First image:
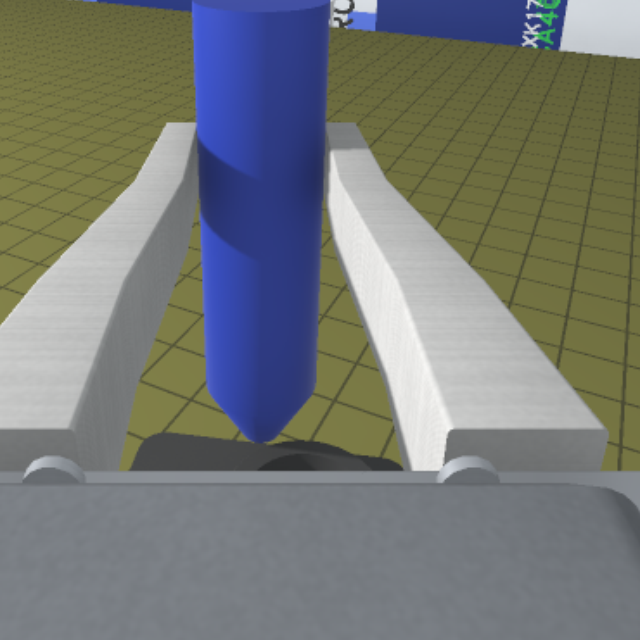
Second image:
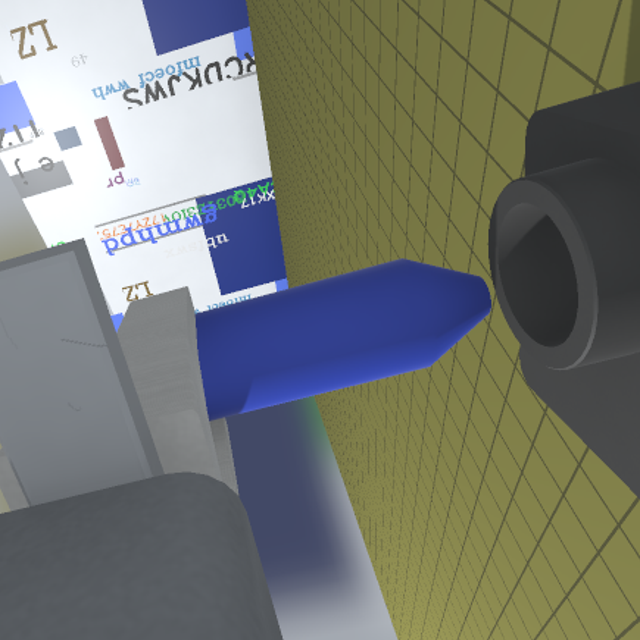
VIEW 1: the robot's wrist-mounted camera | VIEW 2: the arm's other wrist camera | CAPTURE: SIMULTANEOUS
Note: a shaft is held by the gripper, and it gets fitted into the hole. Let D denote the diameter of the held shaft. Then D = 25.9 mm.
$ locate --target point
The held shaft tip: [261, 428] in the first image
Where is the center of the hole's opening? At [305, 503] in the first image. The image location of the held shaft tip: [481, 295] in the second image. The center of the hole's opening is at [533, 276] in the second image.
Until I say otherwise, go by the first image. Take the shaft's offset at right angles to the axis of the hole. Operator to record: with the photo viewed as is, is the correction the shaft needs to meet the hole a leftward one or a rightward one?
Rightward

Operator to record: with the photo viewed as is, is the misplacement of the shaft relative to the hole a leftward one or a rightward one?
Leftward

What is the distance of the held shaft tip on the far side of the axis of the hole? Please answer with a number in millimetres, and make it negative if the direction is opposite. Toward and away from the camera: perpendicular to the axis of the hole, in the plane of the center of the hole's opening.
20.4

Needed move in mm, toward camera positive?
20.4 mm
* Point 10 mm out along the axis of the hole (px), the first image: [306, 468]
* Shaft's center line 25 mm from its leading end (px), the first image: [261, 345]
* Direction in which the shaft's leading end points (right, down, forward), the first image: [0.00, 0.92, 0.39]
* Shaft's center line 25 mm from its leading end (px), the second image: [372, 323]
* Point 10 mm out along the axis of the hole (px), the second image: [480, 290]
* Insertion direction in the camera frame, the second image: [0.96, -0.25, -0.11]
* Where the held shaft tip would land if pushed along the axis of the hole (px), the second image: [486, 294]
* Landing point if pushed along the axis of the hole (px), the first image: [261, 432]

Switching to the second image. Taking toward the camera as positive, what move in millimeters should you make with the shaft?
22.8 mm

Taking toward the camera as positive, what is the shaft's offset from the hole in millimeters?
-22.8 mm
